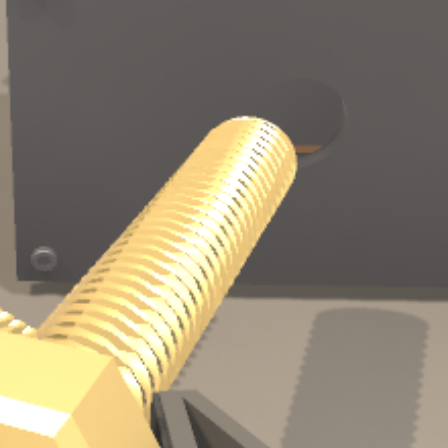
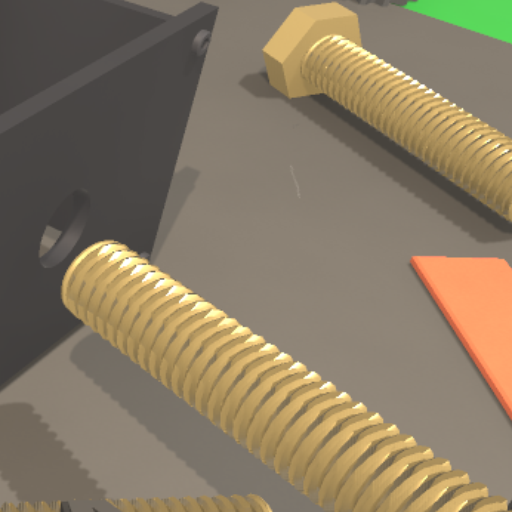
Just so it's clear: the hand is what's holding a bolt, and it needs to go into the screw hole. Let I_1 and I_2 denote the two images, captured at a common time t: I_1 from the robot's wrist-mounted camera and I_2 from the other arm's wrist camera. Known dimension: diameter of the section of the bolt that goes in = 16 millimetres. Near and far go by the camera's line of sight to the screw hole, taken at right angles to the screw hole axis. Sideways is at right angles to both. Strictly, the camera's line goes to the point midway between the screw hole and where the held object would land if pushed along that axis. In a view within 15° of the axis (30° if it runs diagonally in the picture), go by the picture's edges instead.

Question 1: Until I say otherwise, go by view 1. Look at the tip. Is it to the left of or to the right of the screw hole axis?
left
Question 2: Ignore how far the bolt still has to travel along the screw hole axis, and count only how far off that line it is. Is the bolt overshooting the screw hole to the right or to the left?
left
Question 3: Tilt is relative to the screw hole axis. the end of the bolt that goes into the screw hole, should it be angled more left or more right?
left
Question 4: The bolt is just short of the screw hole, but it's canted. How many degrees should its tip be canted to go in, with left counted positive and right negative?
+17°
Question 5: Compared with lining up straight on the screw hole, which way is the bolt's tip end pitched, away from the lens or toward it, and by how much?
Away from the lens, 12°
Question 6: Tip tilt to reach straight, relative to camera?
12° toward the camera.
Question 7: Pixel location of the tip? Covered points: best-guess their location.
(248, 160)
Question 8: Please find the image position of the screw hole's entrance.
(294, 124)
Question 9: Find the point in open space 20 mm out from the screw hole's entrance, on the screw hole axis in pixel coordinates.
(313, 179)
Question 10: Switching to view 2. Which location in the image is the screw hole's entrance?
(65, 229)
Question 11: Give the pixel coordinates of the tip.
(93, 276)
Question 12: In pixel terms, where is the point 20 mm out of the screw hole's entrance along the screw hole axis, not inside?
(153, 270)
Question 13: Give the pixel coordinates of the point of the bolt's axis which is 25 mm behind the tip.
(184, 342)
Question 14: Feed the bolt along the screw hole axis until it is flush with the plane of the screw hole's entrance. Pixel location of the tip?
(38, 249)
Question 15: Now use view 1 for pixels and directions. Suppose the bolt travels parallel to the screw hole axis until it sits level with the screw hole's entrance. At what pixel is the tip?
(241, 127)
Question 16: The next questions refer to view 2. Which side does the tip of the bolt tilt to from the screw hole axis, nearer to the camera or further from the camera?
further
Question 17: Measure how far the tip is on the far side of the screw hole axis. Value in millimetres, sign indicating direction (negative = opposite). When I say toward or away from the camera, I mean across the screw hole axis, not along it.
-6.9
